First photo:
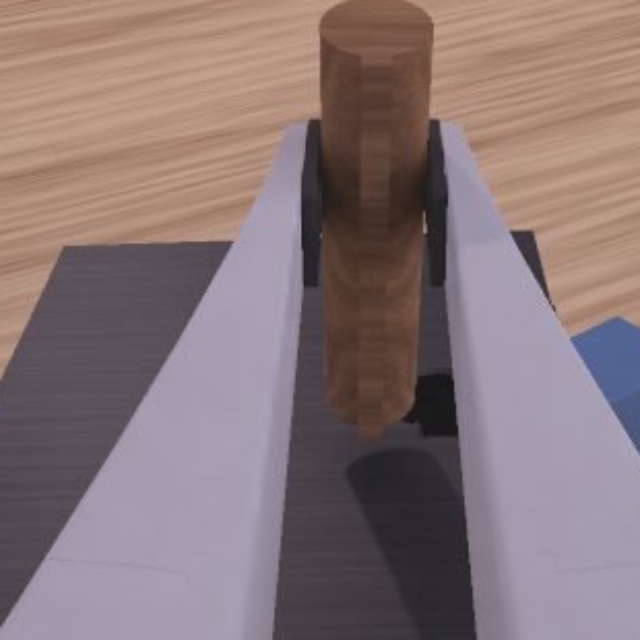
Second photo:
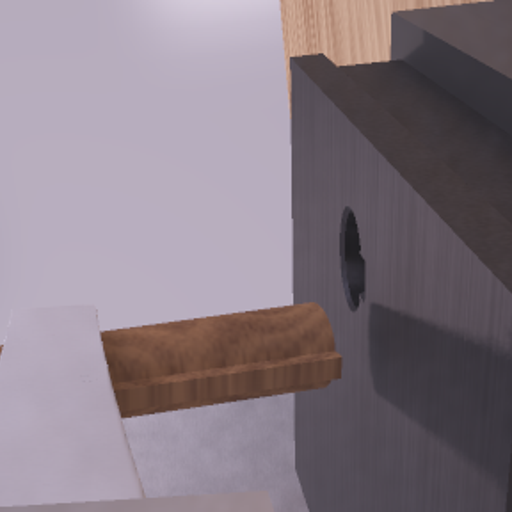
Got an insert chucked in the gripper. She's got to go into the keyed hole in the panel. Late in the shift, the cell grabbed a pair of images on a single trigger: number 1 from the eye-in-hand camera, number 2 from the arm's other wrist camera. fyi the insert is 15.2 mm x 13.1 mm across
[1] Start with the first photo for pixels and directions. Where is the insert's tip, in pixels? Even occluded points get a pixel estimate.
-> [370, 393]
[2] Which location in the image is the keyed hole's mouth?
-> [437, 397]
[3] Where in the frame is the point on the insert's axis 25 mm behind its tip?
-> [372, 265]
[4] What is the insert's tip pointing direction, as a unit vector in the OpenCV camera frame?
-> [-0.01, 0.77, 0.64]
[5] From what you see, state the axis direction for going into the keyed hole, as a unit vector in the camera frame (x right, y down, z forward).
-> [0.04, 0.90, 0.44]
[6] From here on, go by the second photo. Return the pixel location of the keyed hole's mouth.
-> [350, 259]
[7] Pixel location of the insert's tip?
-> [316, 345]
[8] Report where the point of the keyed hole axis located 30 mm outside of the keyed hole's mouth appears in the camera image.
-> [154, 278]
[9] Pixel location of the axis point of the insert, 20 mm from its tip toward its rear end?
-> [190, 363]
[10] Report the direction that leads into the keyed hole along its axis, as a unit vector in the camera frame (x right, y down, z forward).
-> [0.99, -0.09, -0.07]
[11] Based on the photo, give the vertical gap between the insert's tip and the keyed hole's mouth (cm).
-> 0.66
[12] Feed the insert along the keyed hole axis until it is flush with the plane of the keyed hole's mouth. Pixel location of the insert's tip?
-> [361, 341]
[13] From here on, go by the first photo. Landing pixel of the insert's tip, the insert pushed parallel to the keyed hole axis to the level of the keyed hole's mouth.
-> [371, 430]
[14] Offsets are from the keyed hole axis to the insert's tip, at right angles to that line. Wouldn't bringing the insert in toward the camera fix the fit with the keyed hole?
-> No
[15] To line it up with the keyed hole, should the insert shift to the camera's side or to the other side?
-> the other side
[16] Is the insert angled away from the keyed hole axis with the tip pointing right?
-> no
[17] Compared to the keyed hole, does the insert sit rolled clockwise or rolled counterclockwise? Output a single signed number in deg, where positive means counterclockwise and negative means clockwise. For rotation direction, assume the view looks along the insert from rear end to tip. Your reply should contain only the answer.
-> 0
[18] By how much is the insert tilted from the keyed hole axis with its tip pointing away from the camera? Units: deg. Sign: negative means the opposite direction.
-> 14
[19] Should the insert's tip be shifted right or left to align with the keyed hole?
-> right
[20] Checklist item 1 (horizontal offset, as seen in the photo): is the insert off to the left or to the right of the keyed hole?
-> Left
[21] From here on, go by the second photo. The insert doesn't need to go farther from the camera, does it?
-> Yes, it does.
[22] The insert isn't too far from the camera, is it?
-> No, it isn't.
